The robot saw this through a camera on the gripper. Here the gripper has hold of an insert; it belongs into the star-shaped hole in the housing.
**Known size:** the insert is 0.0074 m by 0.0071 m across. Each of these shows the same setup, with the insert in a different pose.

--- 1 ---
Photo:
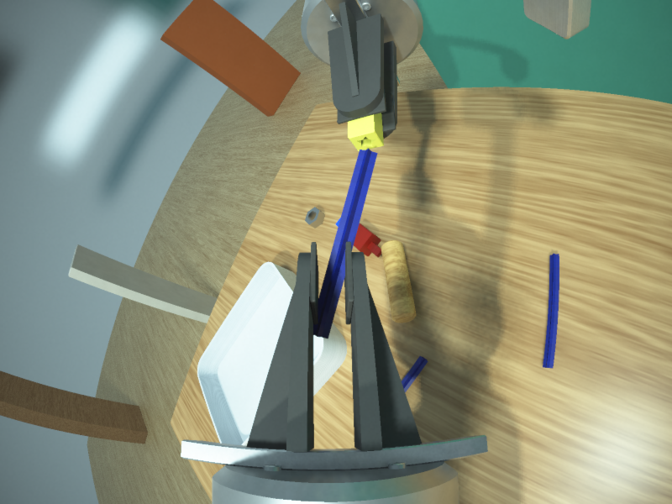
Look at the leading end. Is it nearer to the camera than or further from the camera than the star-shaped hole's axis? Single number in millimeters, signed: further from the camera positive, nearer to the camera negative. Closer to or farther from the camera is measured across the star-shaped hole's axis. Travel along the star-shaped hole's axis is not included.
-1.9
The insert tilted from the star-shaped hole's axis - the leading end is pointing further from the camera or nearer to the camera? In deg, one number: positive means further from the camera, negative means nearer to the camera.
-8
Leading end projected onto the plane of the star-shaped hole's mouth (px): (368, 139)
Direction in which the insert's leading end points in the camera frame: [0.26, -0.96, 0.11]

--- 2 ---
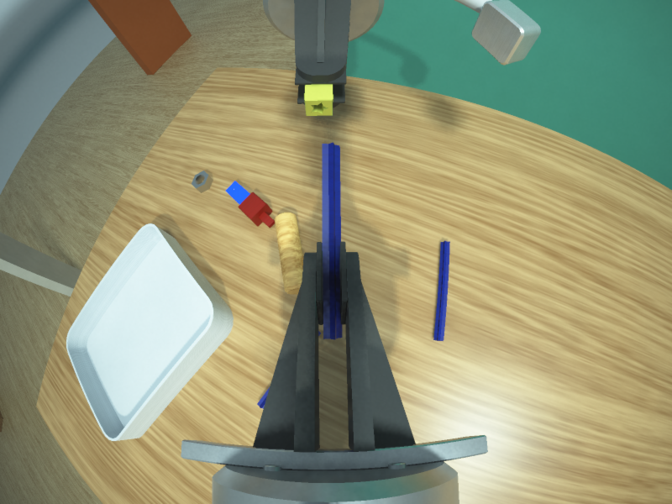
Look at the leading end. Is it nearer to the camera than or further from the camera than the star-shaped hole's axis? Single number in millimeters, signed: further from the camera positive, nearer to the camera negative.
-0.5
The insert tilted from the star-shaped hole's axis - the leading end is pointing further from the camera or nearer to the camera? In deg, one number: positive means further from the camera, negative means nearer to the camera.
-10
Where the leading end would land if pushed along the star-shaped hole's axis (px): (330, 107)
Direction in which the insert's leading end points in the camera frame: [-0.01, -1.00, 0.04]

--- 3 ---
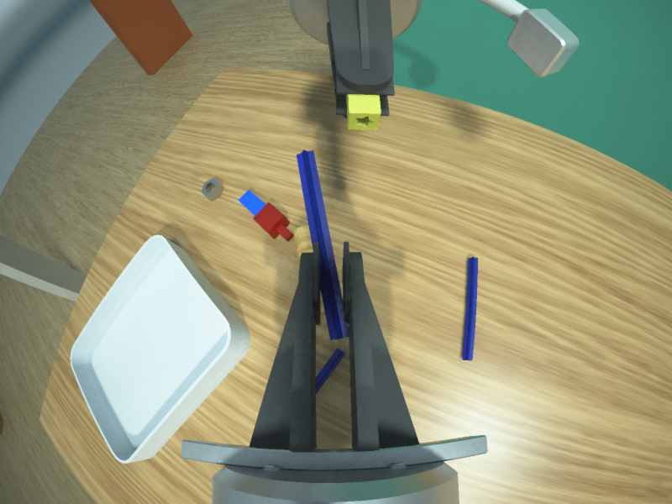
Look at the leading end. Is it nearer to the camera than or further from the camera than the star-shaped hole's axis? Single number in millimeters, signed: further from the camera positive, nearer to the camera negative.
+15.2
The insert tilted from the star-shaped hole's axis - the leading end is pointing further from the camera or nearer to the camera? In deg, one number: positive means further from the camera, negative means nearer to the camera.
-3
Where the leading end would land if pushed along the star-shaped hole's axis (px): (305, 143)
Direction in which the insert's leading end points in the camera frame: [-0.19, -0.97, 0.16]

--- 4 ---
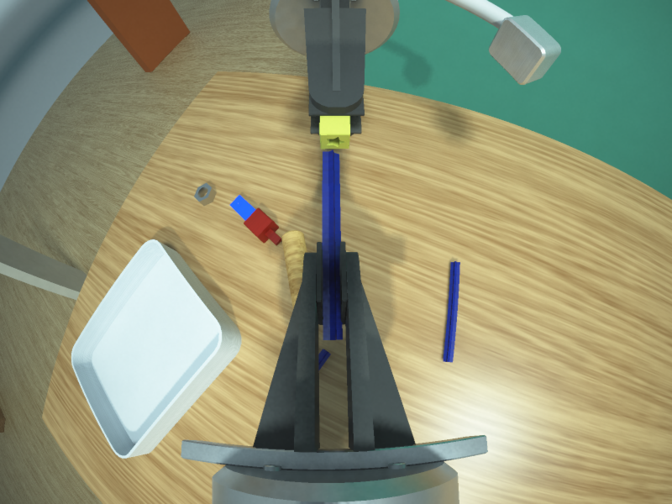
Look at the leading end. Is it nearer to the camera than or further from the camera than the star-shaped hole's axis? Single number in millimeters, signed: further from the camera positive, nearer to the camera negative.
+7.9
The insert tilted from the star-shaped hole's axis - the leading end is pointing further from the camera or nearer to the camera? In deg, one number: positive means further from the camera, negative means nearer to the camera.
+1
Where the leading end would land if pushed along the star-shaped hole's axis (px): (330, 151)
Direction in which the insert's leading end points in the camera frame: [-0.02, -0.98, 0.21]
